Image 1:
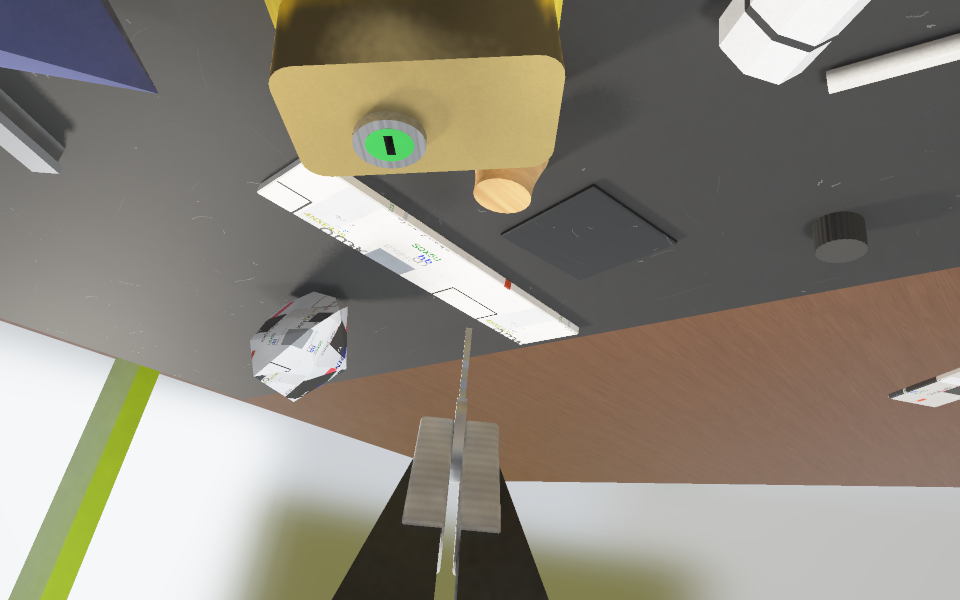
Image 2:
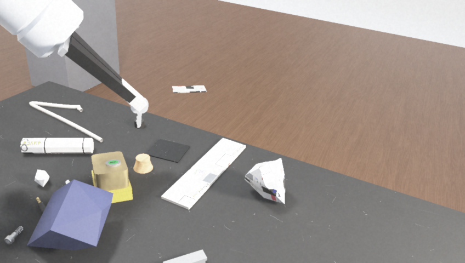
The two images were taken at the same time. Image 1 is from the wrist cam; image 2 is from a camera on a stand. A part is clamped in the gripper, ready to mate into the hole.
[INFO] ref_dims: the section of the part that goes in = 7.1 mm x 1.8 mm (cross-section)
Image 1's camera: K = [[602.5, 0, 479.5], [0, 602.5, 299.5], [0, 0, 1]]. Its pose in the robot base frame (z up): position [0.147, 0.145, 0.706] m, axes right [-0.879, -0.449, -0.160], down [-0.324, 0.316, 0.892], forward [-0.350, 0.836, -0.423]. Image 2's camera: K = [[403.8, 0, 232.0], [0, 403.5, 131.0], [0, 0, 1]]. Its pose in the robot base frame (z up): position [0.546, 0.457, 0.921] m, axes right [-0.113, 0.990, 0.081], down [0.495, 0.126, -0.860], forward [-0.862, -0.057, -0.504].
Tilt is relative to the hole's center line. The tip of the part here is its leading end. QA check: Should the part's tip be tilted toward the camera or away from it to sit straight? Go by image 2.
The tip should be tilted 8° toward the camera.
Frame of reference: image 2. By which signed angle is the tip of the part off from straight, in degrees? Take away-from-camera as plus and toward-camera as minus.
+8°
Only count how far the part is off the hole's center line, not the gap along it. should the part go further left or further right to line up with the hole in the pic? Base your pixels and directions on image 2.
further left
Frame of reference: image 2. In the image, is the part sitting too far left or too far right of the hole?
Right
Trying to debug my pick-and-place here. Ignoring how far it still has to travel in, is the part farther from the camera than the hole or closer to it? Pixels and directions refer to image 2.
Farther
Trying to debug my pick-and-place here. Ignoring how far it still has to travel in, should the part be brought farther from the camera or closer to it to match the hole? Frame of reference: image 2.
Closer
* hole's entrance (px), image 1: (389, 145)
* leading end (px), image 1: (469, 328)
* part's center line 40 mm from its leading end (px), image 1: (455, 467)
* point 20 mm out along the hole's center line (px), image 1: (388, 208)
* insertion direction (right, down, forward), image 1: [-0.05, -0.90, 0.43]
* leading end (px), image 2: (138, 127)
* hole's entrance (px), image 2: (113, 162)
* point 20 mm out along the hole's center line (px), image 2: (111, 148)
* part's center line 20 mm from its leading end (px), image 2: (138, 113)
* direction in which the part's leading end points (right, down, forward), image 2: [-0.15, 0.90, 0.41]
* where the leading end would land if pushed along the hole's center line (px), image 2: (140, 153)
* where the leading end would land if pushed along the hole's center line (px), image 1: (463, 220)
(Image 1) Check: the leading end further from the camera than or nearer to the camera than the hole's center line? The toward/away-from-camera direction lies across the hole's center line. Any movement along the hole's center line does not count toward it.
further
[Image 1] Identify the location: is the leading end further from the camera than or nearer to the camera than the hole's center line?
further
